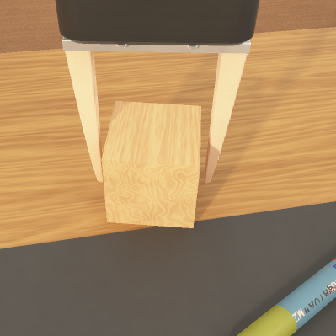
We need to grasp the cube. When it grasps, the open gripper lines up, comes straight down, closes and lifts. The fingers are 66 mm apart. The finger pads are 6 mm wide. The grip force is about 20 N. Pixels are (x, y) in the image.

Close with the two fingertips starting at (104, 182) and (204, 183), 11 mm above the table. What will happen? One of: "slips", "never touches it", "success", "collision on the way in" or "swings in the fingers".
success
